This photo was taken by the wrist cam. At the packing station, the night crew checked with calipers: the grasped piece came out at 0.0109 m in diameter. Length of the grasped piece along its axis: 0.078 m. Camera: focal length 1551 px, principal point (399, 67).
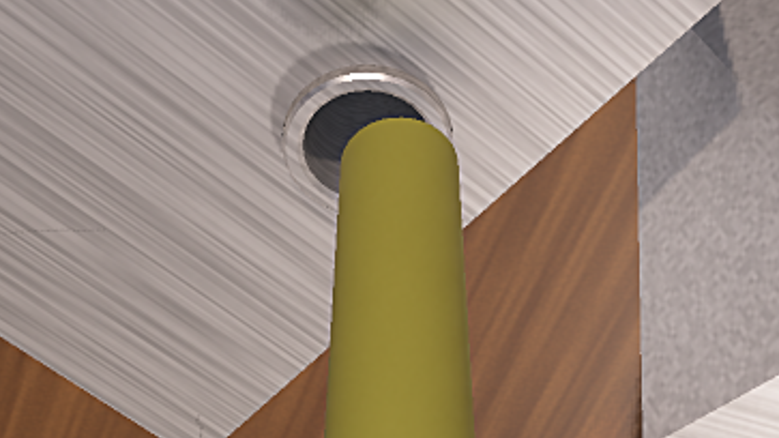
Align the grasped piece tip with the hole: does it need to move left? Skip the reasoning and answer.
Yes
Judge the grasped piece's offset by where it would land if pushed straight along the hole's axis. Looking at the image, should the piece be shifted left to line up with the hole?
Yes
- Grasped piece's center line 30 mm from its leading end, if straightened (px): (399, 388)
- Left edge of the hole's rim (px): (302, 148)
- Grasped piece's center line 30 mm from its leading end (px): (399, 388)
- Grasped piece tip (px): (399, 167)
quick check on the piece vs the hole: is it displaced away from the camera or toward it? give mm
toward the camera, 2.9 mm
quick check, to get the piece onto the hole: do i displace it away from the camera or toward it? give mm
away from the camera, 2.9 mm
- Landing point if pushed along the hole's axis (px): (399, 124)
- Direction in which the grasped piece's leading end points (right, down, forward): [0.00, -0.50, 0.87]
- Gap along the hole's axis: 7.6 mm
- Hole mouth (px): (367, 149)
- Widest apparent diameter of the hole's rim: 130 px
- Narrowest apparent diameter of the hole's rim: 109 px
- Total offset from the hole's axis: 4.2 mm
